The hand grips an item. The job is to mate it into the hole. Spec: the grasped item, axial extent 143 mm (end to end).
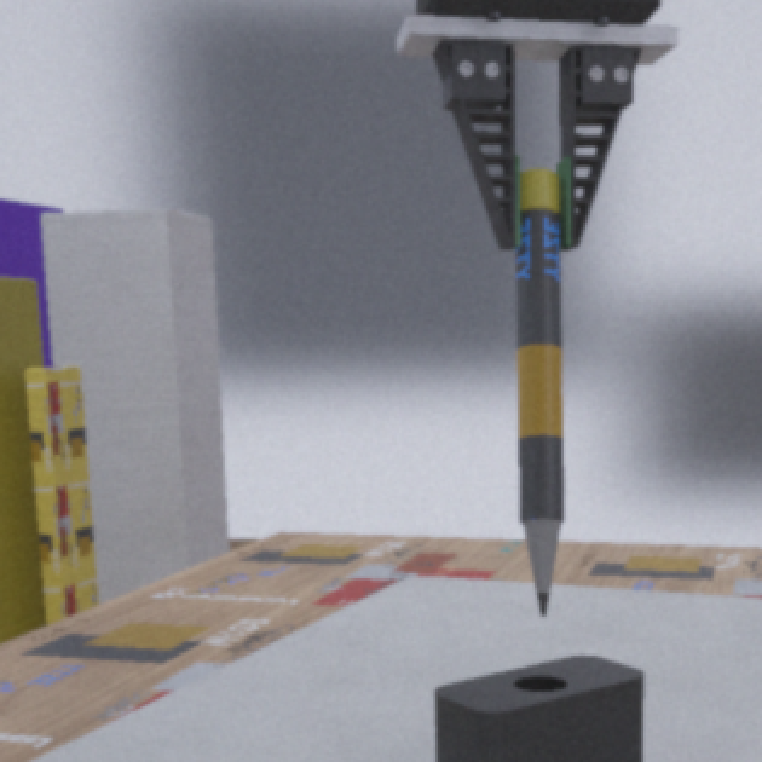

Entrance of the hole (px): [540, 683]
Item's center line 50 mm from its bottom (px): [541, 458]
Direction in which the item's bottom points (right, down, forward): [0.01, 0.99, -0.11]
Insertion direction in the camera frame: [0.01, 0.98, 0.19]
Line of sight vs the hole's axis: 73°
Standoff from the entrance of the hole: 22.9 mm
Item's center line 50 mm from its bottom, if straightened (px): [543, 456]
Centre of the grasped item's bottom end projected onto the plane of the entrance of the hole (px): [543, 687]

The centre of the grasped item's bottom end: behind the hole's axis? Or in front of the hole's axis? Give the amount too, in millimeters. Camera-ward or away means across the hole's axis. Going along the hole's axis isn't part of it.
Hard to tell from this view: probably between 12.0 mm in front and 1.0 mm in front. A closer look or another angle would help.

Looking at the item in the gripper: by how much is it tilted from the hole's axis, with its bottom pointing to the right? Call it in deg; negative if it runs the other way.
1

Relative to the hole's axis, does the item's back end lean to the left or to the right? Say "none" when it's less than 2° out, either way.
none

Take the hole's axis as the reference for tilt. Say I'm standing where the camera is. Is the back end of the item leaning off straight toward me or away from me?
Away
